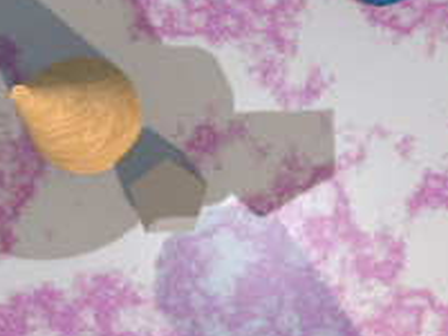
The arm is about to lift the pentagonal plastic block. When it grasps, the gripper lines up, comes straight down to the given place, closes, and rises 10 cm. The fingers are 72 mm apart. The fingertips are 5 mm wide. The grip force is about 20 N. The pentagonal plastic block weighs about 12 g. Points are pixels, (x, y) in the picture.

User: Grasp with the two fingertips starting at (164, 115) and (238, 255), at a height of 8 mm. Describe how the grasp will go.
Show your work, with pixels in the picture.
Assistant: Way in: clear.
The fingers overlap it by 9 mm from their tips.
They only catch its edge, so the first finger pushes it aside.
Answer: A finger catches its edge, and pushes it aside.
